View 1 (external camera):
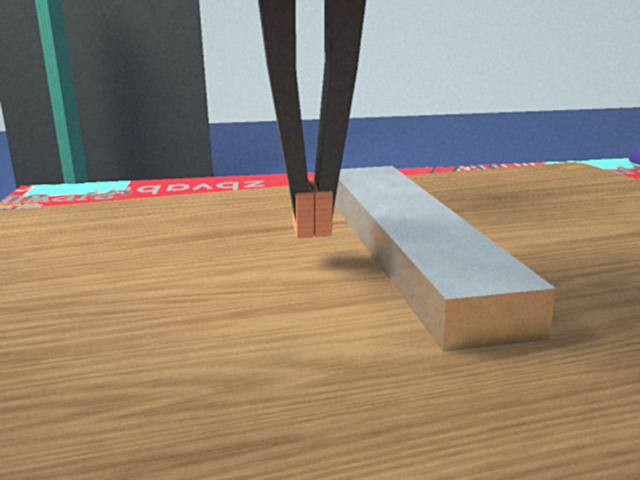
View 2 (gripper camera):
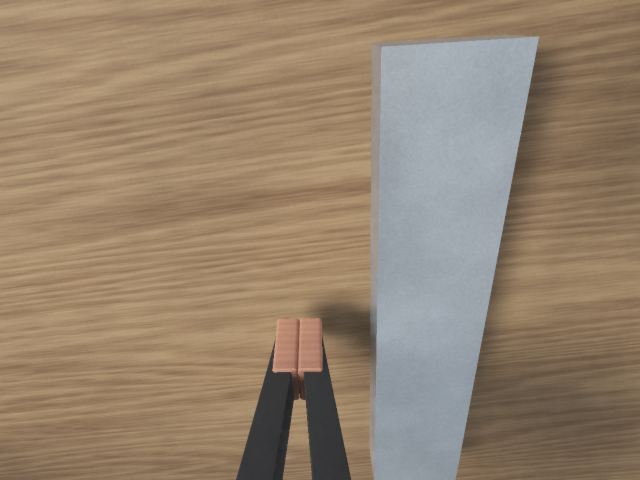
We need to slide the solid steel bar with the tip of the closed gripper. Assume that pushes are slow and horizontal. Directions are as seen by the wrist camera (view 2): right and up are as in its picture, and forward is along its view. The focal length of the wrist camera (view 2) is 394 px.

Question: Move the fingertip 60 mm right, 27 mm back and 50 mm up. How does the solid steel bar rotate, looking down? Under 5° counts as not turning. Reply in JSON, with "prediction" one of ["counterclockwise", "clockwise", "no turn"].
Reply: {"prediction": "clockwise"}

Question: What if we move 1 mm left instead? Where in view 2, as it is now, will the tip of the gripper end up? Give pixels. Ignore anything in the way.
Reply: (299, 333)
